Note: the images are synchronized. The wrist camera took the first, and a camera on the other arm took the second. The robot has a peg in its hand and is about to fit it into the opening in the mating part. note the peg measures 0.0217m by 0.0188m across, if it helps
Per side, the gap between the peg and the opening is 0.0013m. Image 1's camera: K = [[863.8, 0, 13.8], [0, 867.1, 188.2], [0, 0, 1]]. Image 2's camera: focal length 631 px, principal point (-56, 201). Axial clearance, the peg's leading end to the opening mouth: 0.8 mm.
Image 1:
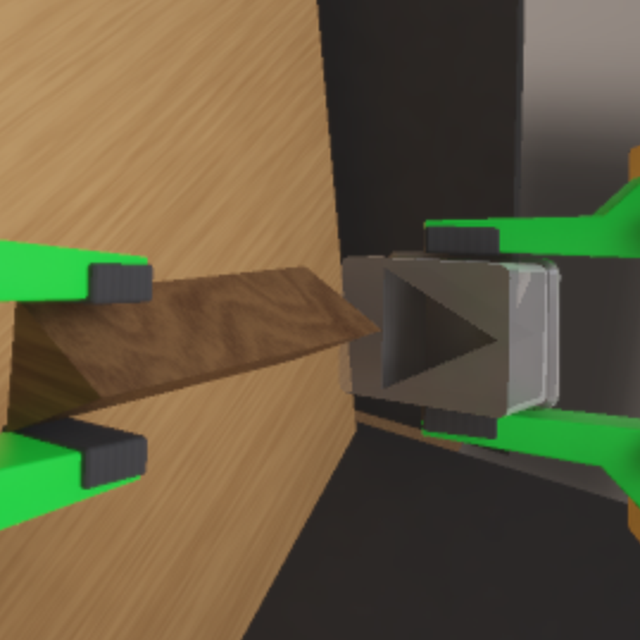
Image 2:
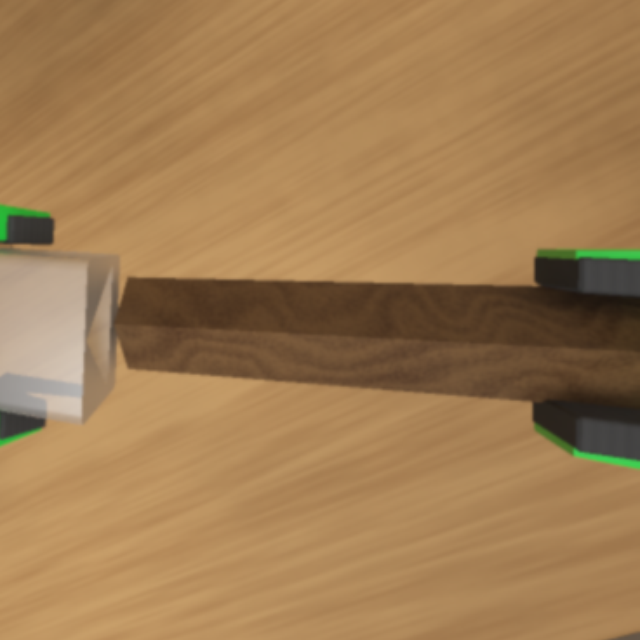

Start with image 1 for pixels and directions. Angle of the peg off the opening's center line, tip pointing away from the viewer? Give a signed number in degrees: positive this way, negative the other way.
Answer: -1
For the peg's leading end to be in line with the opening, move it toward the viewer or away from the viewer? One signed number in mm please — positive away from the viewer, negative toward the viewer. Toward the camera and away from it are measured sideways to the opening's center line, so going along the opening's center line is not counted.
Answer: -19.2
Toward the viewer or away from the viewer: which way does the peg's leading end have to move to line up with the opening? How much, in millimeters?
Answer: toward, 19.2 mm
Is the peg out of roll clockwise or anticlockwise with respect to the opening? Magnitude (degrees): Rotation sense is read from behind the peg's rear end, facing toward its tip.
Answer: clockwise, 6°
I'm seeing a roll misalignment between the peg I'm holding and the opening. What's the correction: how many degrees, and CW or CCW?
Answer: 6° CCW
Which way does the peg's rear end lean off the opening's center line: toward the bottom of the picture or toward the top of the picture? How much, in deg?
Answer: down, 3°
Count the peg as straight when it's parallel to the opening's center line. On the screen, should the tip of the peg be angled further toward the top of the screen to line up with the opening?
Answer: No
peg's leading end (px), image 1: (326, 318)
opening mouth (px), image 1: (418, 332)
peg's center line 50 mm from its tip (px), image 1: (197, 344)
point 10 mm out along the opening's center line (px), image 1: (399, 334)
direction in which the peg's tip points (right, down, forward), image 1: [0.73, 0.01, 0.69]
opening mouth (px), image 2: (103, 330)
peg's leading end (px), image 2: (123, 323)
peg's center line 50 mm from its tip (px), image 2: (384, 336)
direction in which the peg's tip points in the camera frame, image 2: [-0.91, 0.03, 0.42]
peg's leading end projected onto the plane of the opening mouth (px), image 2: (119, 322)
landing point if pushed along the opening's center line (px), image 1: (328, 318)
